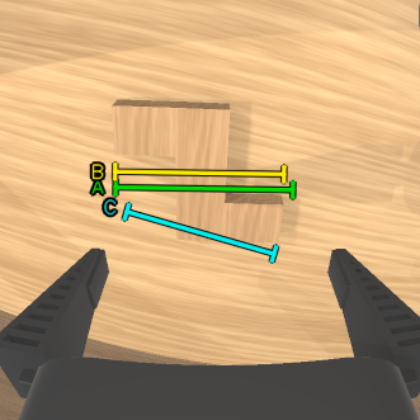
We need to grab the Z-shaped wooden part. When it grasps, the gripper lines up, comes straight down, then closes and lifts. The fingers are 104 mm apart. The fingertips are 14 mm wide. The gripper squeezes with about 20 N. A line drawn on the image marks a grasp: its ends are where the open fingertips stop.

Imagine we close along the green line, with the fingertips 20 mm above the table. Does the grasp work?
No.
